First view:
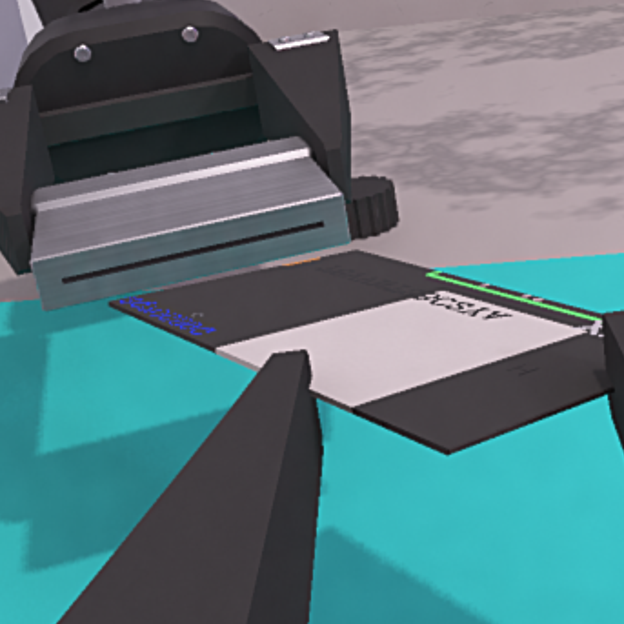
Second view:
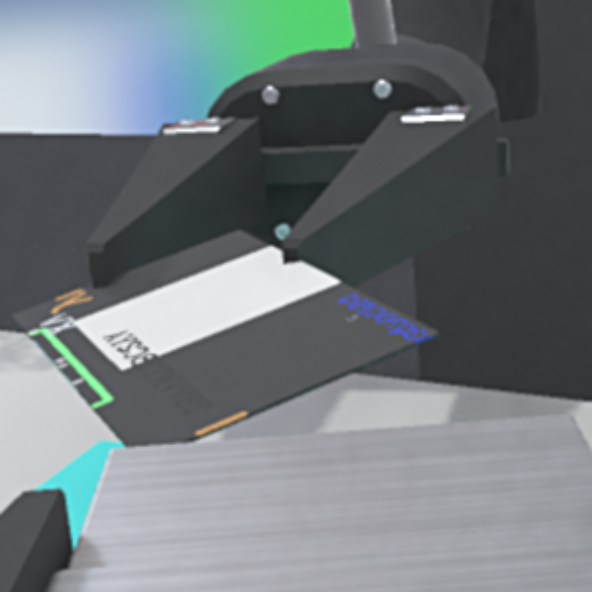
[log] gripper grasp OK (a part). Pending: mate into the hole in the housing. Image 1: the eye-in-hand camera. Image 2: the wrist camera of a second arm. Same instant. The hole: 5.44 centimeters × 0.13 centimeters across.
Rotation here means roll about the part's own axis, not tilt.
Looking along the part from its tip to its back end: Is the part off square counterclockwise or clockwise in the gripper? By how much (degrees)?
8° counterclockwise
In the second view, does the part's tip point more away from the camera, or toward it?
Toward
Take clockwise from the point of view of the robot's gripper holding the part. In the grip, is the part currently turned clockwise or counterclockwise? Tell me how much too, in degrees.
8° clockwise
